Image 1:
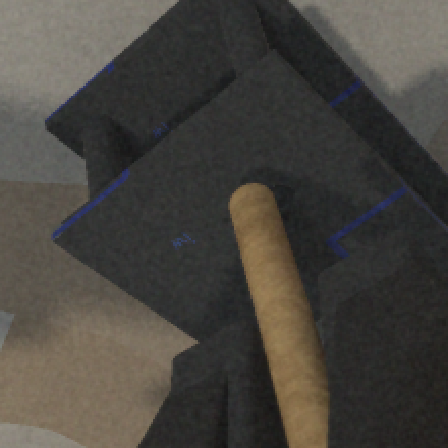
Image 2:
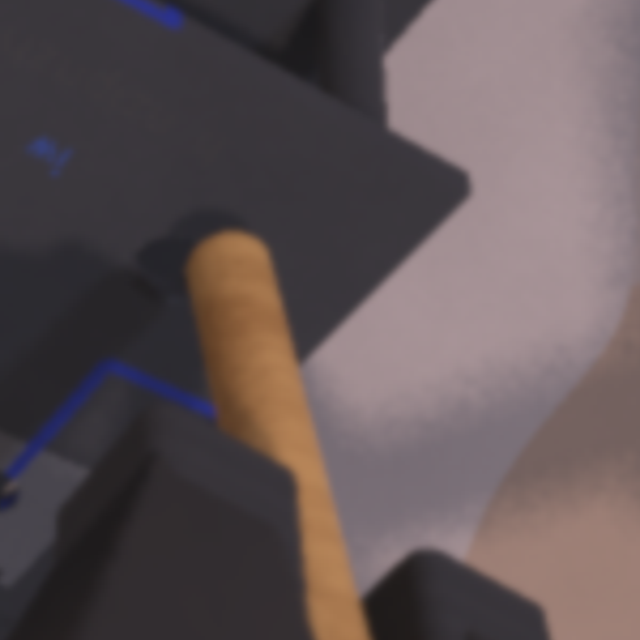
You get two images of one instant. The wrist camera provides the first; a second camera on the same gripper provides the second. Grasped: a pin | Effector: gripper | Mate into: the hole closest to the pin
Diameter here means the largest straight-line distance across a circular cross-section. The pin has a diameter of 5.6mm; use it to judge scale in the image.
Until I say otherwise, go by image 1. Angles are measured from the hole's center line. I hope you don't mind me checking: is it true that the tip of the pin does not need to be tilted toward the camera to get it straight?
No

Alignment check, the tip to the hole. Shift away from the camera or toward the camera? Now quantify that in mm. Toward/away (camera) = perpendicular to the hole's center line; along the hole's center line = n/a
Away, 6.4 mm

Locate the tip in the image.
(252, 204)

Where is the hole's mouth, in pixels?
(276, 204)

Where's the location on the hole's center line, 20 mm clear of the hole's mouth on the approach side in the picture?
(308, 314)

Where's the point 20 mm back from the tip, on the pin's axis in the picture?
(279, 298)

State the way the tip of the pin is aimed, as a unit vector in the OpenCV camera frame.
[-0.09, -0.61, 0.79]

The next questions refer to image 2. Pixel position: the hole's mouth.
(171, 271)

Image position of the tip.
(228, 266)

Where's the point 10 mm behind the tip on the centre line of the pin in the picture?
(250, 364)

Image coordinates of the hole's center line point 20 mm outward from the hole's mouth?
(161, 481)

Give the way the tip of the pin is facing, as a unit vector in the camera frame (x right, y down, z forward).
[-0.09, -0.74, 0.66]

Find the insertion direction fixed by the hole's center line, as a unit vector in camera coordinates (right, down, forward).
[0.06, -0.80, 0.60]

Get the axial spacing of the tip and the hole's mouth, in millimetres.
5.9 mm

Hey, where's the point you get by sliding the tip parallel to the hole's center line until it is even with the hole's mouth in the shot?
(229, 208)

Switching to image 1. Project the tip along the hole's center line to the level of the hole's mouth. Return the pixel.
(244, 174)

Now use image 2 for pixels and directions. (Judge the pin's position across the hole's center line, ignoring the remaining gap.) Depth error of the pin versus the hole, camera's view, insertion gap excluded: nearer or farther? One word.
nearer

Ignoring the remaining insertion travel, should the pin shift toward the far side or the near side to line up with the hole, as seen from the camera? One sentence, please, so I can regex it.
It should shift toward the far side.
